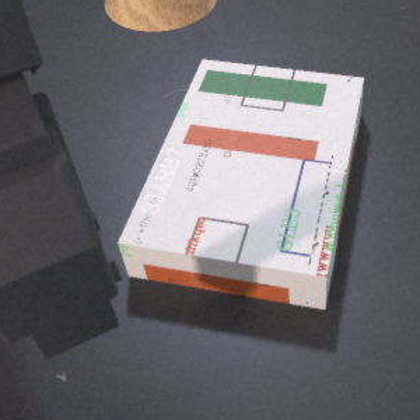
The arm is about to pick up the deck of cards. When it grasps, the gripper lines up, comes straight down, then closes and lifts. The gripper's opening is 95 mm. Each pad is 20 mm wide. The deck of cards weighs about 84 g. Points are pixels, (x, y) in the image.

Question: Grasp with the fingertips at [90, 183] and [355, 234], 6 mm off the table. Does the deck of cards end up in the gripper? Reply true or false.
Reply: true
